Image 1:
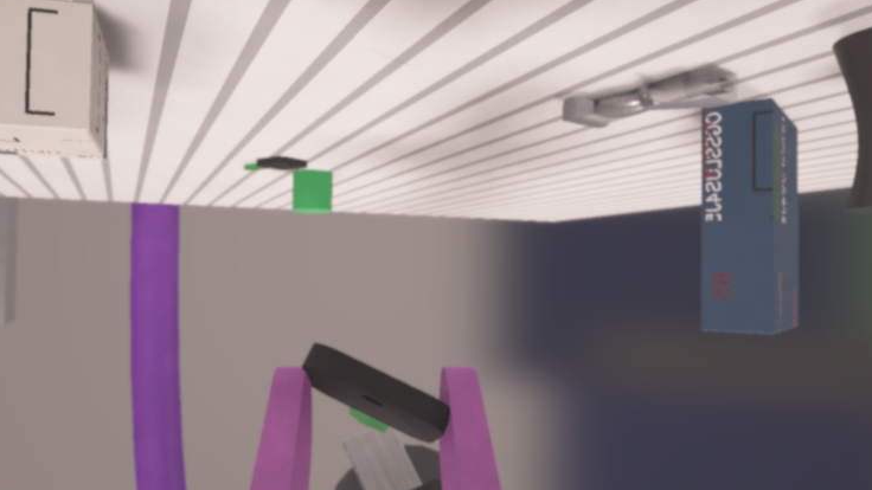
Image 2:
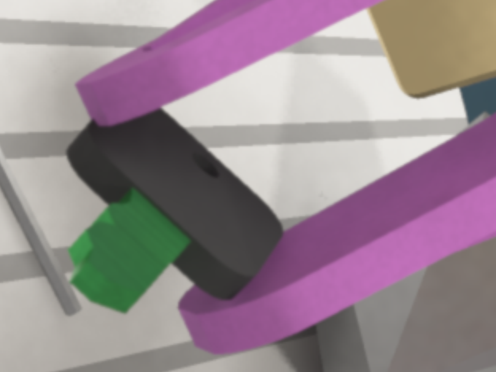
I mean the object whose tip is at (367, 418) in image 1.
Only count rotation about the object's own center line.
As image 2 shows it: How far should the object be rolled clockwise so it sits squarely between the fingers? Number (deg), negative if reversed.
26
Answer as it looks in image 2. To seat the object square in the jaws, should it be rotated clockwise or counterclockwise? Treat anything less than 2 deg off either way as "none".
clockwise
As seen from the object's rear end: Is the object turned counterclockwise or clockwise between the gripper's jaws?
clockwise
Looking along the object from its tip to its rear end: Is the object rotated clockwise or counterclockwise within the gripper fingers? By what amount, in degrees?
counterclockwise, 26 deg
